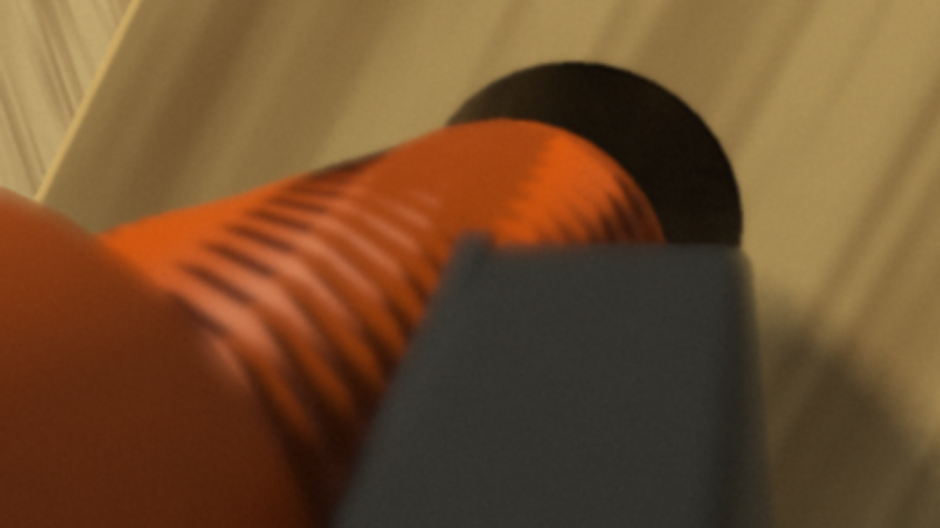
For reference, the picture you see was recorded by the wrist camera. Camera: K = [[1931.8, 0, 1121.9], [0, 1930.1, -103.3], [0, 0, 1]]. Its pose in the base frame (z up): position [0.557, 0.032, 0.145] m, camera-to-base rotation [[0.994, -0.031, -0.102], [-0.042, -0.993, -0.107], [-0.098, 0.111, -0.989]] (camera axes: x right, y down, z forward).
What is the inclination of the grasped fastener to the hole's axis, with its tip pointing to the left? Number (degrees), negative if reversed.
-1.6

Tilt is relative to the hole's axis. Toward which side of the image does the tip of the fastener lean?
Right

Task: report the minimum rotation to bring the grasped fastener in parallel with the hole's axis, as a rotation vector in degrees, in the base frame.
[10, 1, -1]

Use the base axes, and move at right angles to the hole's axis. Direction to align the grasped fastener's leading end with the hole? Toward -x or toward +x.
+x

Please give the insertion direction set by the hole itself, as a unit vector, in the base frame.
[-0.11, 0.07, -0.99]

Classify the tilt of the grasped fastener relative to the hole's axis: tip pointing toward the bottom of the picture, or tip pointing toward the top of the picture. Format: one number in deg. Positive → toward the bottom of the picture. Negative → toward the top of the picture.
10.3

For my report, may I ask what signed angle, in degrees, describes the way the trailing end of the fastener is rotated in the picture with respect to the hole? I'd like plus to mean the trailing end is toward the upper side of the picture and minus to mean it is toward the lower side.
+10.3°

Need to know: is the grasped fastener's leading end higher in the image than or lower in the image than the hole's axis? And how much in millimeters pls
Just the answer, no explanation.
1 mm lower

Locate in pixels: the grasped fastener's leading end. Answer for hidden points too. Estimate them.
[511, 280]

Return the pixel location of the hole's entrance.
[580, 218]

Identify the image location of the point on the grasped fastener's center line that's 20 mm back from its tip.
[331, 383]

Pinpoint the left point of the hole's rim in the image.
[418, 218]

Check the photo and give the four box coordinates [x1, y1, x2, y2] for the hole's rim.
[418, 61, 742, 369]

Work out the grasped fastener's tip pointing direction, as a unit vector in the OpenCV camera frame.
[0.02, 0.01, 1.00]

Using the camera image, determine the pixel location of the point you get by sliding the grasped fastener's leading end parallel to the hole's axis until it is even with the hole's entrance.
[555, 227]

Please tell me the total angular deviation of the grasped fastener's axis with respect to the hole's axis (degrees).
10.4
